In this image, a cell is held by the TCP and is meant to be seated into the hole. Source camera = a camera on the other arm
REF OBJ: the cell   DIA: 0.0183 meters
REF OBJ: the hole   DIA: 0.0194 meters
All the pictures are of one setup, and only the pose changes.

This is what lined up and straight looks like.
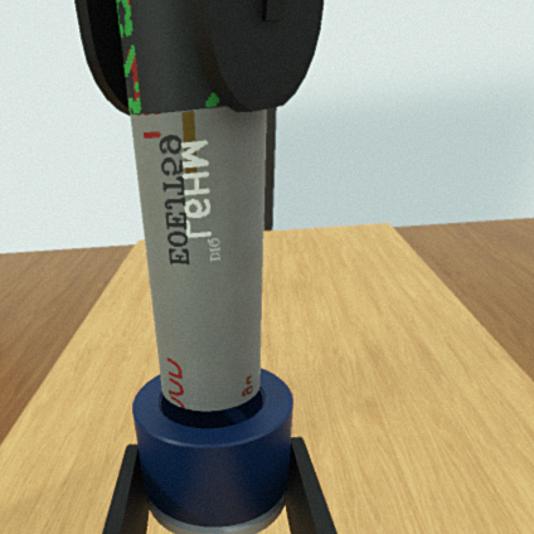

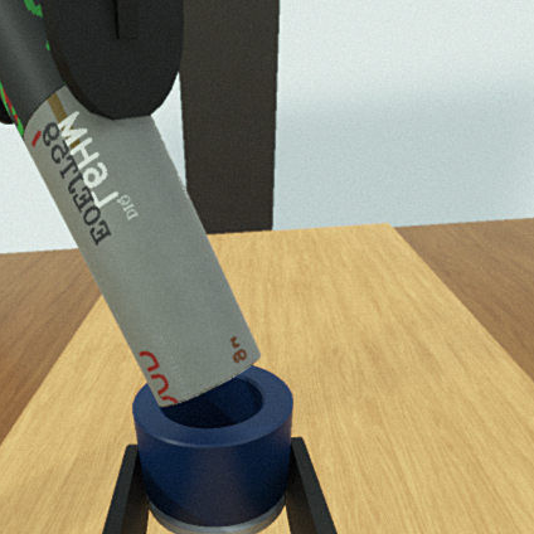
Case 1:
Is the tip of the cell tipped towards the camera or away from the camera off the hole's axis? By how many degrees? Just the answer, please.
22 degrees towards
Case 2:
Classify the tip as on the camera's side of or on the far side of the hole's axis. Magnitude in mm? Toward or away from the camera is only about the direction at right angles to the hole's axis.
10 mm to the camera's side
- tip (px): (210, 382)
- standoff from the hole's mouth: 9 mm

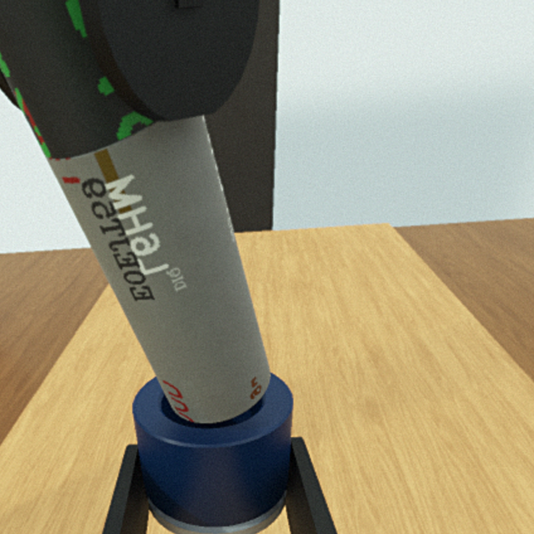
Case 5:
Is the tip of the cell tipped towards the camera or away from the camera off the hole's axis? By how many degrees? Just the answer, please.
13 degrees away
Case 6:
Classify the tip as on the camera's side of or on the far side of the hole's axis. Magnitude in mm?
5 mm to the camera's side
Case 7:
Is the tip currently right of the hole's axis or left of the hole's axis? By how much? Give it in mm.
1 mm right
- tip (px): (218, 384)
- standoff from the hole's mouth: 6 mm

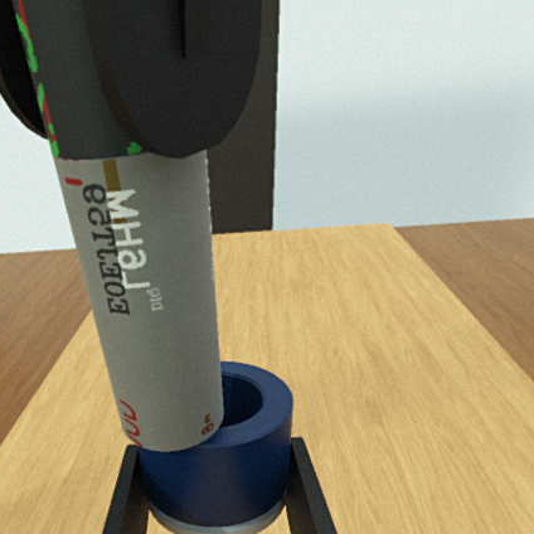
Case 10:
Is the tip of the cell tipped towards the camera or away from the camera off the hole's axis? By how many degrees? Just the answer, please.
6 degrees away
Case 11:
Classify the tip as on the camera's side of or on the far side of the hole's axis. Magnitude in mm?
7 mm to the camera's side
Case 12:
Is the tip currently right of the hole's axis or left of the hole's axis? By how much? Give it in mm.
7 mm left
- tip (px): (172, 417)
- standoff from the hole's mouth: 1 mm

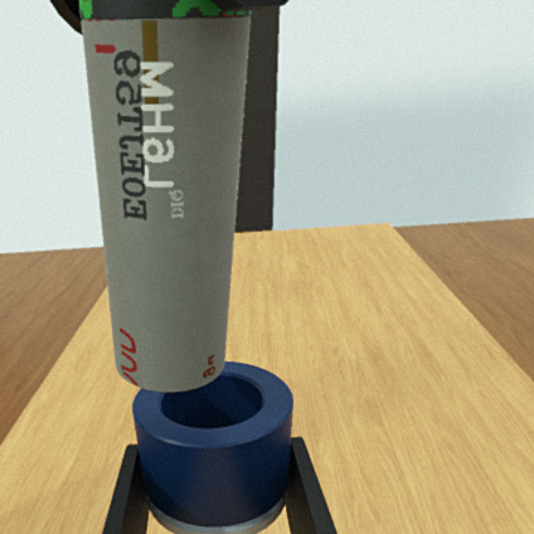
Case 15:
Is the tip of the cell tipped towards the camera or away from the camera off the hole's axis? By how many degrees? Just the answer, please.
5 degrees away
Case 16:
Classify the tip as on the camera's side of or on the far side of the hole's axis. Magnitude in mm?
6 mm to the camera's side
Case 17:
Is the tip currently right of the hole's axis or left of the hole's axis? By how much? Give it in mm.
7 mm left
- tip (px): (169, 362)
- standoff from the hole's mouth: 11 mm

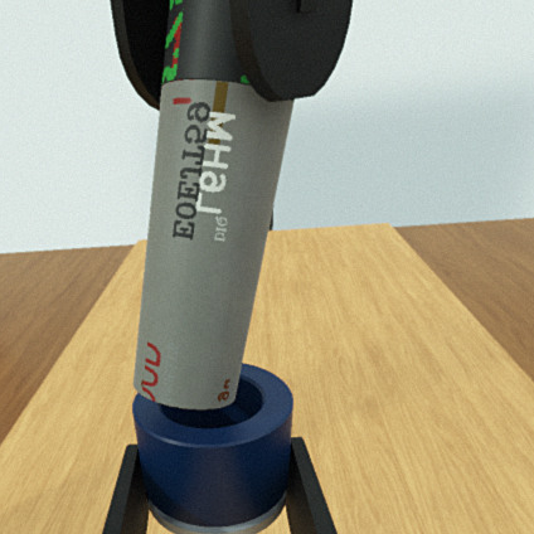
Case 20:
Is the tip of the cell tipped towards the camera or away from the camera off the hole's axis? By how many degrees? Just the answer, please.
11 degrees towards
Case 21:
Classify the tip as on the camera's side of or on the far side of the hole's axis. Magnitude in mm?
5 mm to the camera's side
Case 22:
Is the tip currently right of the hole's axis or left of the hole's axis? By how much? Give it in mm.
5 mm left
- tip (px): (183, 390)
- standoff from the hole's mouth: 5 mm

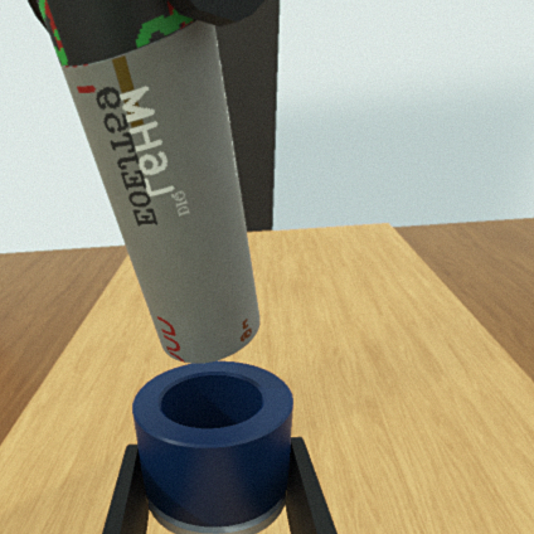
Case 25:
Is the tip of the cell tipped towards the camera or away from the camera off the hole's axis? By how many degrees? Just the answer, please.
13 degrees away
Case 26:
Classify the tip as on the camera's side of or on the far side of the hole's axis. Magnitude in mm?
3 mm to the far side
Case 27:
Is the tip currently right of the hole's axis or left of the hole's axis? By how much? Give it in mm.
0 mm
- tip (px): (209, 330)
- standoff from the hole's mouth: 12 mm

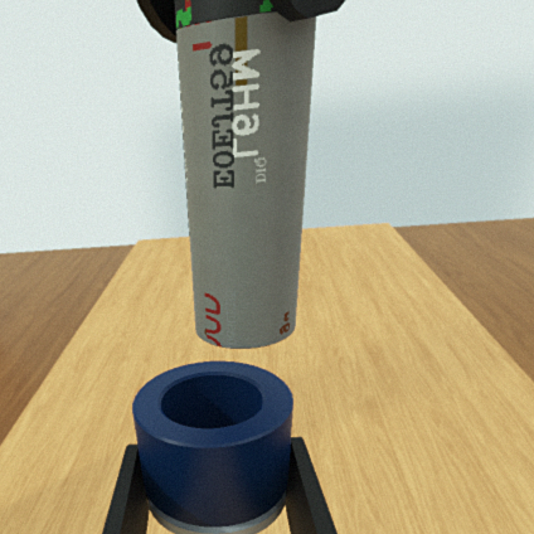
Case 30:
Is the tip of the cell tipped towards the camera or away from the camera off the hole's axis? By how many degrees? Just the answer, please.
0 degrees
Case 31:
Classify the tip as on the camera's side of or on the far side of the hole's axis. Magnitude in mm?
6 mm to the far side
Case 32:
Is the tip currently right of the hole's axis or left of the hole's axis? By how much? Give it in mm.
7 mm right
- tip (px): (244, 328)
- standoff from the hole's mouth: 11 mm
